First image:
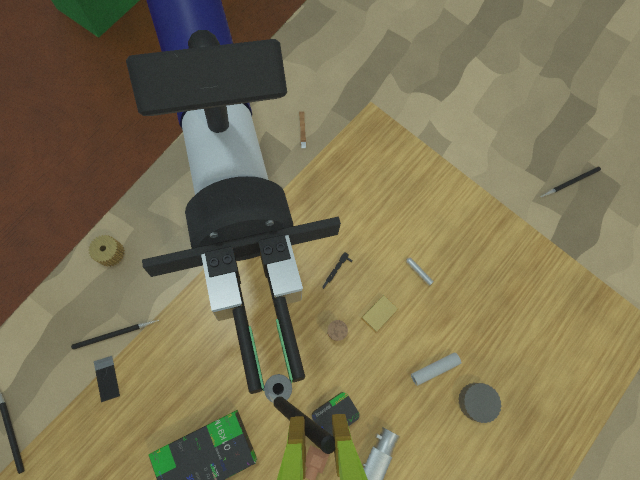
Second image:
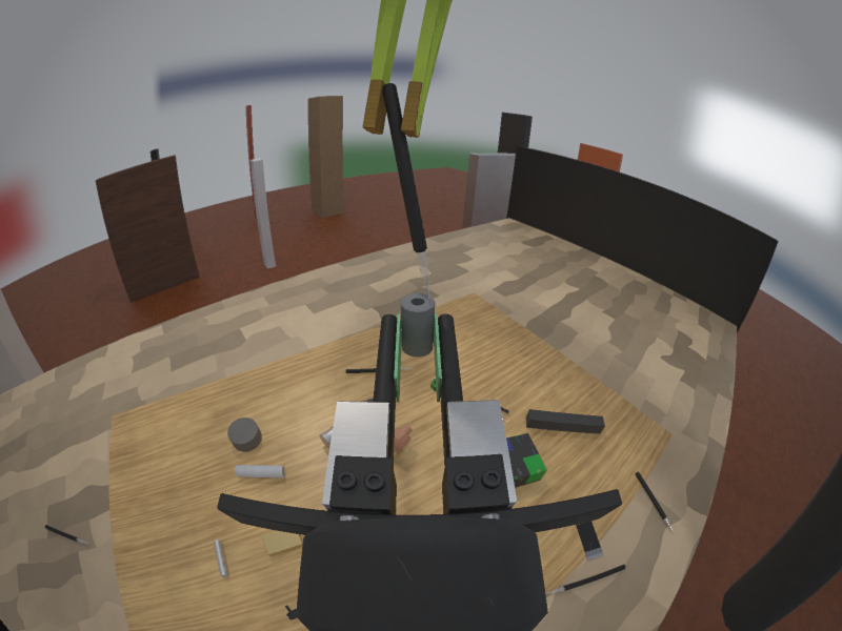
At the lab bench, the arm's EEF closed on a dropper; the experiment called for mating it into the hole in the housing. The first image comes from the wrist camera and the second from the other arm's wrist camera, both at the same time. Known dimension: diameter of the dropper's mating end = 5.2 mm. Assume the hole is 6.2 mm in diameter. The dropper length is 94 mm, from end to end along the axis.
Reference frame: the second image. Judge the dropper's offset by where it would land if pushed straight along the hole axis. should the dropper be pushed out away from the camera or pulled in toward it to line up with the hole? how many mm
pulled in toward the camera, 1.5 mm
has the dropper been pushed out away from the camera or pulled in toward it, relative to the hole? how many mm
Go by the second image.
pushed out away from the camera, 1.5 mm
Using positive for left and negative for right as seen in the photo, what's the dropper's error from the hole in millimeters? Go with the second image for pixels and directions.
-5.3 mm
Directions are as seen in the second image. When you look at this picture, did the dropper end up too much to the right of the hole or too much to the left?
right
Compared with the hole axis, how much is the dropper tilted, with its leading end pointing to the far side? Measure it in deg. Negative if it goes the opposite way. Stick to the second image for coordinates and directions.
-11
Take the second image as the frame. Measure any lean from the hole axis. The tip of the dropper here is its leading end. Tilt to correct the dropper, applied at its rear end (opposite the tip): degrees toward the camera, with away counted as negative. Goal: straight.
11°
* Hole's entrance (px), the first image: [278, 388]
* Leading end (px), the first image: [269, 394]
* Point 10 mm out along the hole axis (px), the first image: [278, 389]
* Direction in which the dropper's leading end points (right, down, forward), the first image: [-0.32, 0.14, 0.94]
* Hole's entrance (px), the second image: [417, 301]
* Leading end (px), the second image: [429, 298]
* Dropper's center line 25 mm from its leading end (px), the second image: [419, 243]
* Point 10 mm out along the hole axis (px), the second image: [418, 281]
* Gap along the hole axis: 1.0 mm
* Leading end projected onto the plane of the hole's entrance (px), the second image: [429, 300]
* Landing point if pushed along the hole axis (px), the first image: [269, 393]
